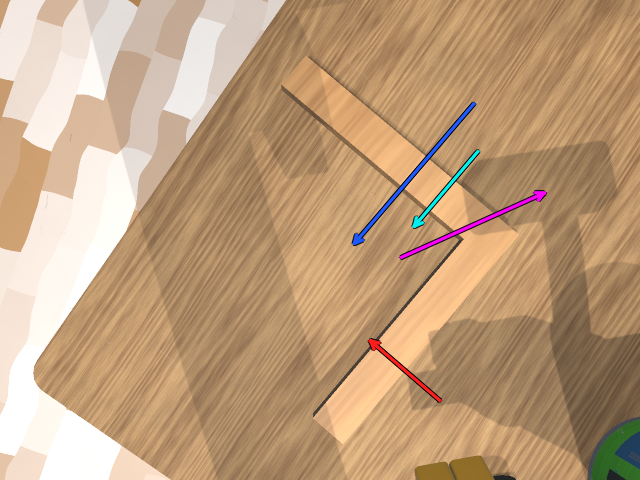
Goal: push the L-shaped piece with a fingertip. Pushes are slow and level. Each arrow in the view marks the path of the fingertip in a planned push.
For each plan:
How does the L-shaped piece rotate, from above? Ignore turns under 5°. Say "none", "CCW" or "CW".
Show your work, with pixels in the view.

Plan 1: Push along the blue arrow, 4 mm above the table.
Center of mass: [399, 240]
Path: [473, 103] to [354, 243]
Looking along the push, its line passes 19 mm right of the center of mass.
Pushing on the right turns it counterclockwise.
Answer: CCW
